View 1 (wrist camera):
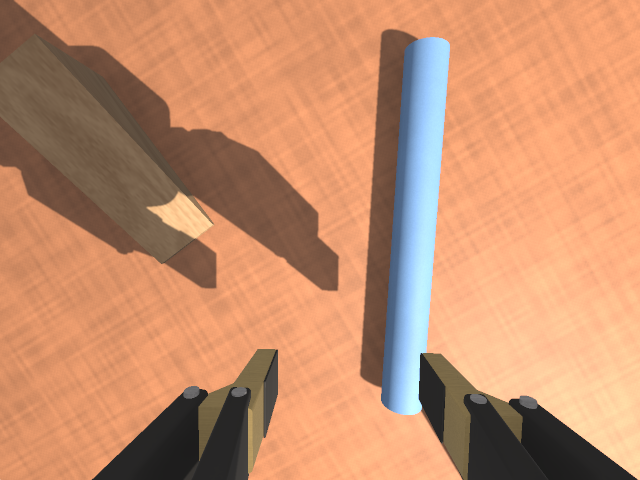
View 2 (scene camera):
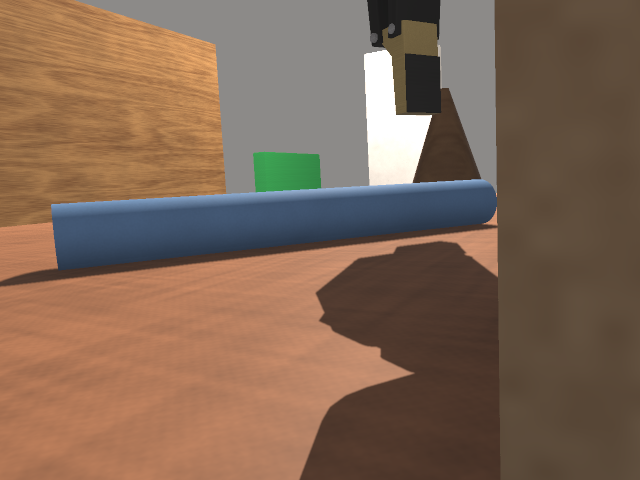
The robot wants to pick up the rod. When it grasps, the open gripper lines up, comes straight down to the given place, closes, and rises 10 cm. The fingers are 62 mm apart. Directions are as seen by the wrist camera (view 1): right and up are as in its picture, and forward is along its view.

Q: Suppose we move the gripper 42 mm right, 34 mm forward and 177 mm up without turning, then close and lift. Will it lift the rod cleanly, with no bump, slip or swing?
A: No

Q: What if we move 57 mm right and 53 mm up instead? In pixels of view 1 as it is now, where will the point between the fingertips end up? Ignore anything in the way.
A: (478, 252)

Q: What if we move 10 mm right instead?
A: (370, 374)

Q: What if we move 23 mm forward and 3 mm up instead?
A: (344, 348)

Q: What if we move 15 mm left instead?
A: (313, 374)
